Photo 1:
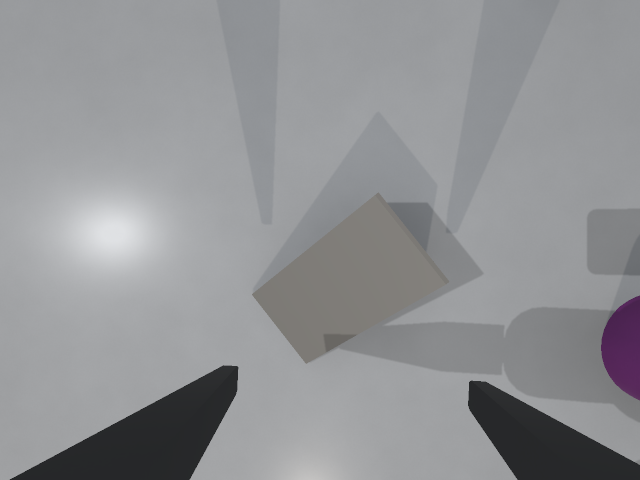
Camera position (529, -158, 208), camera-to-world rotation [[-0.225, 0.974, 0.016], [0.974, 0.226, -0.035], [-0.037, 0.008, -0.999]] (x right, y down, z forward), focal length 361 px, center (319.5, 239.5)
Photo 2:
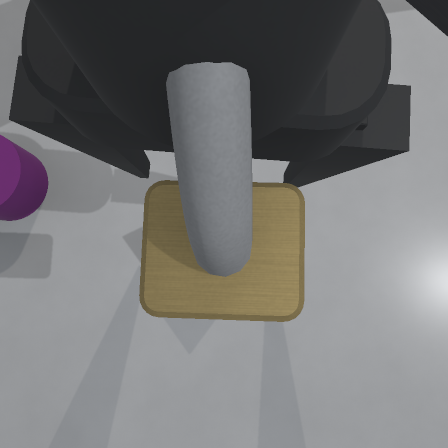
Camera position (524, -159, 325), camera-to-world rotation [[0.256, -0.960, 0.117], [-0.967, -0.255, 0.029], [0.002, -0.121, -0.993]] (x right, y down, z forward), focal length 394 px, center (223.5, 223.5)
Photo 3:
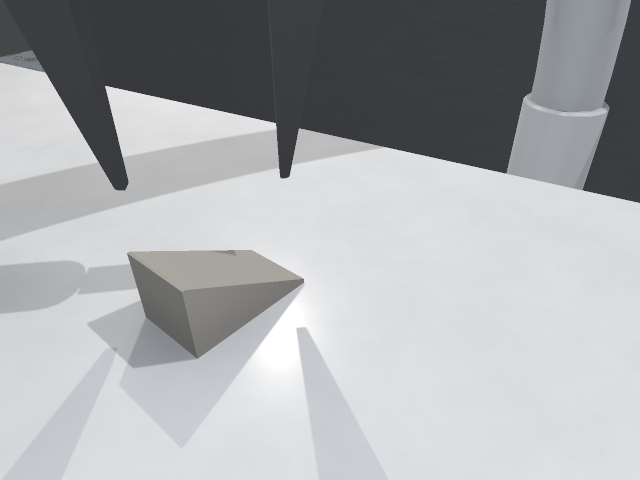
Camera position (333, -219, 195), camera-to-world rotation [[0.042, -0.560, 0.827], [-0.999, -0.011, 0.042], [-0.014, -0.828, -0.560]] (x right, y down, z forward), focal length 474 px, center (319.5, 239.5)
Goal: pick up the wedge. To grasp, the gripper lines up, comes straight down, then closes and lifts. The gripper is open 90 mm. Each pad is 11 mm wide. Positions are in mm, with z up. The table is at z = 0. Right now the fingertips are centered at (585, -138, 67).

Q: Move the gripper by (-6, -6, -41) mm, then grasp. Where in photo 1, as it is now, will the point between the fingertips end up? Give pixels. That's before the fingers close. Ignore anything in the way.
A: (339, 337)

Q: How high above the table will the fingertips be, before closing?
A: 26 mm

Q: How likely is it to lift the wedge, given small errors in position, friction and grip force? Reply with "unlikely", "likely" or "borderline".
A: unlikely
